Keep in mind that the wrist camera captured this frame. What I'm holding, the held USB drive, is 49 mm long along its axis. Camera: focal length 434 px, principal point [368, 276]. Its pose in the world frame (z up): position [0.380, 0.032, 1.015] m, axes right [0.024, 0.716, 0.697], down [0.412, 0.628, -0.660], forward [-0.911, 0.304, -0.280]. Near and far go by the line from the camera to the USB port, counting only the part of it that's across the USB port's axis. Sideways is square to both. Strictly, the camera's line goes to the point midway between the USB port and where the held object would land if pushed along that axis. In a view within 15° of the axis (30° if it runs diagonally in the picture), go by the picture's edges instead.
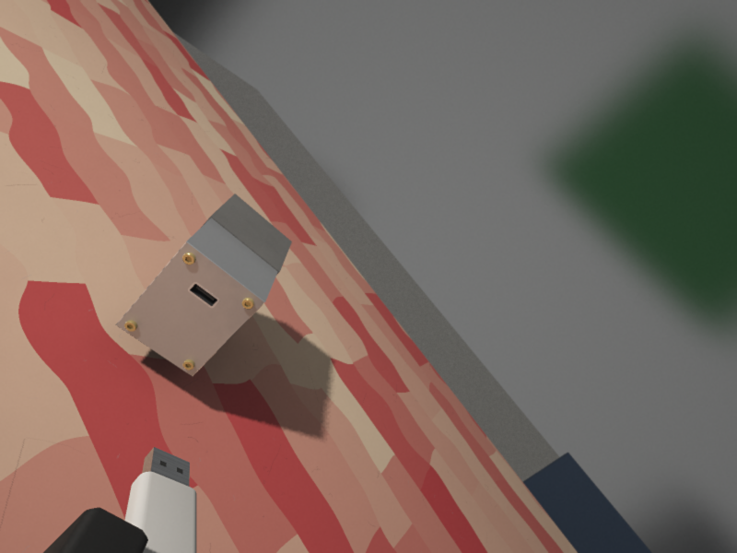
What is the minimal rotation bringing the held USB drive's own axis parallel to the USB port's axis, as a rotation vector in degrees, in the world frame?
[0, 18, -9]

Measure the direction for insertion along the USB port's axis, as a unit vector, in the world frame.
[-1.00, 0.00, 0.00]

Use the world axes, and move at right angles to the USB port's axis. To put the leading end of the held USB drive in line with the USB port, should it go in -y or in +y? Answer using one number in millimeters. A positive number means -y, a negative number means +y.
19

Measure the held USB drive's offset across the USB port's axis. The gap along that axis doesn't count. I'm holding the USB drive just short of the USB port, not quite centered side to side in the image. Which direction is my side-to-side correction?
Leftward.

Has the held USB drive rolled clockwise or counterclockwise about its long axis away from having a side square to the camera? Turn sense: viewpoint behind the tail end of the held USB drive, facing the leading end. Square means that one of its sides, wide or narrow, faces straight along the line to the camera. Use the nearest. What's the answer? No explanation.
clockwise

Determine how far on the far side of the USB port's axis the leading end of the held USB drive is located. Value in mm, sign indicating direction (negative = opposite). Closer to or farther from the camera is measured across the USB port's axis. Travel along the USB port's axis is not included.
3

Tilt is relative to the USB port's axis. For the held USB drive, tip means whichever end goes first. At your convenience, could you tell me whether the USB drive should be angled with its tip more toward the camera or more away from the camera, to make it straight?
Toward

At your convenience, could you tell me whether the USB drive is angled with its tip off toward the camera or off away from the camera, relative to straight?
Away

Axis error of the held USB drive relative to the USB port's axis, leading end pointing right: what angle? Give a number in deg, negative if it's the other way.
-12

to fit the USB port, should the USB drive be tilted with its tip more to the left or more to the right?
right

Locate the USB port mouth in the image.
[203, 295]

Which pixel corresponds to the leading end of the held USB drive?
[167, 460]

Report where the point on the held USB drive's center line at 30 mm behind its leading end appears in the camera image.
[159, 544]

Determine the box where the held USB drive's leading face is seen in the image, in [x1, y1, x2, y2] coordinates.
[144, 446, 190, 473]

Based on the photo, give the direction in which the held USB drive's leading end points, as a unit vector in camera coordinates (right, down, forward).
[-0.35, -0.28, 0.89]
